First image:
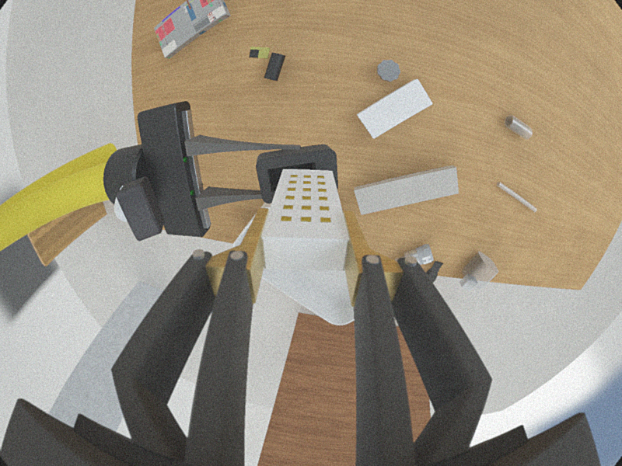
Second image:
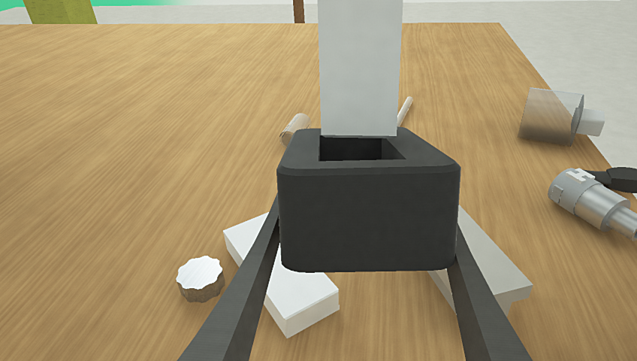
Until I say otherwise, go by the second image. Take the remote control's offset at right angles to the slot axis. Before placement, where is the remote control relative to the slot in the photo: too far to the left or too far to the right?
It's too far to the right.
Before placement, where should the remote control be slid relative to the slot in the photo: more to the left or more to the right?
It should be slid more to the left.
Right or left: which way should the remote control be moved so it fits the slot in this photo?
left
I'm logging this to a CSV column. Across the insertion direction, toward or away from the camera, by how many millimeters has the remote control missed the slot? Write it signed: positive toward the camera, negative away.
-11
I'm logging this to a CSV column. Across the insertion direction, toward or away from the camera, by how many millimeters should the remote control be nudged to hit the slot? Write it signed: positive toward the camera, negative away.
11
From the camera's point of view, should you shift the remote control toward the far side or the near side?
The near side
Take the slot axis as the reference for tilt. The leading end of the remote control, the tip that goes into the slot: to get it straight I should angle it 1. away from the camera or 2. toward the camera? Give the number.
2
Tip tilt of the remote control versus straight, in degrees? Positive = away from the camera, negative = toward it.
+9°
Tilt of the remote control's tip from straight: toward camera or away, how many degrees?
Away, 9°
